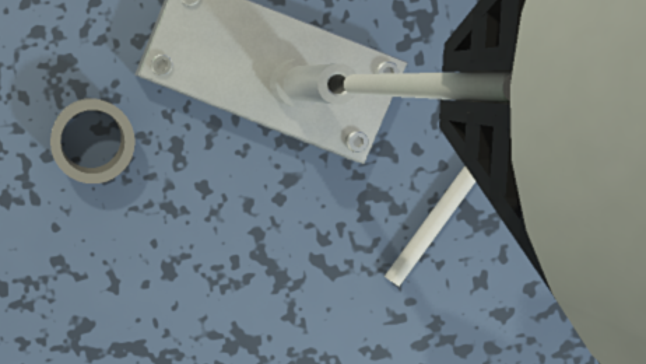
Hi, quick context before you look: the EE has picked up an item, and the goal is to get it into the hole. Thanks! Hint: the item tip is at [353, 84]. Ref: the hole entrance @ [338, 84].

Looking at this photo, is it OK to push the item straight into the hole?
Yes. It's lined up and straight, so guide it straight in.
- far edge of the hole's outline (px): [348, 84]
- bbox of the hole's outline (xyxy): [328, 74, 348, 94]
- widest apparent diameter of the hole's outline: 21 px
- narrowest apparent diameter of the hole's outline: 20 px
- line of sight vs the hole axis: 23°
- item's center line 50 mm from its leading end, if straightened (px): [492, 86]
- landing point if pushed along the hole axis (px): [338, 84]
